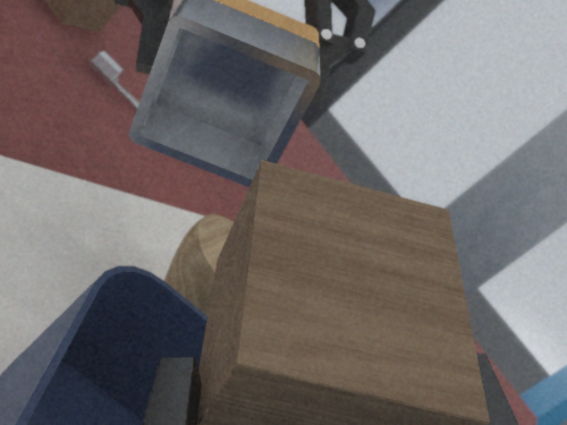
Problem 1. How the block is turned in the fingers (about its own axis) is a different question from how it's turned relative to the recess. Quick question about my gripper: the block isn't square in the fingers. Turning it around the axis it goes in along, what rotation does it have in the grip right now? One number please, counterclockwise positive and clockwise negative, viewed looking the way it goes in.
-20.6°
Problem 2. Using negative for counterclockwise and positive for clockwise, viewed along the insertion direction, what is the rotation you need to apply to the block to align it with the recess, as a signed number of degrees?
+5.6°
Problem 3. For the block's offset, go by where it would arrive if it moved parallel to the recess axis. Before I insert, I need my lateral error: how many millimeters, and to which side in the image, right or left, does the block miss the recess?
36.4 mm, right
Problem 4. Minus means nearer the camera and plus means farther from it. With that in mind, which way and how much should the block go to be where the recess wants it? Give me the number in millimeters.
-1.2 mm
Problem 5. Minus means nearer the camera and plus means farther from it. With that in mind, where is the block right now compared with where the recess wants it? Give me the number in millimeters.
+1.2 mm
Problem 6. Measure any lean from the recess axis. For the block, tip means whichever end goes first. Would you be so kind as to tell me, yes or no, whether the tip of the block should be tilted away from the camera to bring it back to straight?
Yes
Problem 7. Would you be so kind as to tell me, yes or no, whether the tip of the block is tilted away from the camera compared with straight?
No
